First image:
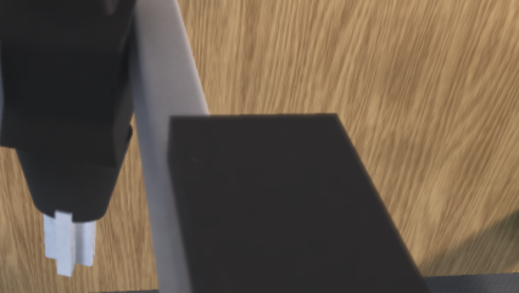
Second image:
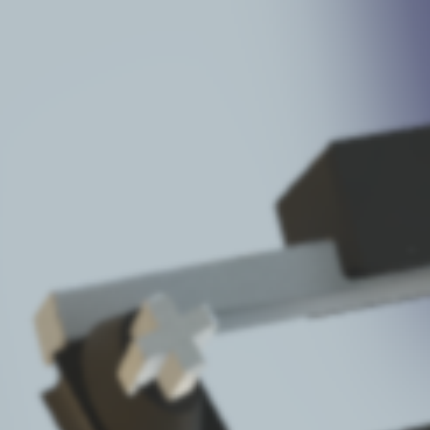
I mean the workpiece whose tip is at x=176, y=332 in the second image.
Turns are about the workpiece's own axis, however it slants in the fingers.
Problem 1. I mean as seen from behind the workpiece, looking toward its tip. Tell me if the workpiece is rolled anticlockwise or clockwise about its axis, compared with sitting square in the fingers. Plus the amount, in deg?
Clockwise, 15°
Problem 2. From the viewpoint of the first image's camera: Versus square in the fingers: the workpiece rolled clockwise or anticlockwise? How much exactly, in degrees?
Clockwise, 15°
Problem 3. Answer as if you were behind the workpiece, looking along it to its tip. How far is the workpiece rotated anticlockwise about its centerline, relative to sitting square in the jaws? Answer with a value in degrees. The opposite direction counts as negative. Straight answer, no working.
-15
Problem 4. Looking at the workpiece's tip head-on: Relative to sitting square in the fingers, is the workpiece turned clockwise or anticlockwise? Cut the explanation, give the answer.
Anticlockwise
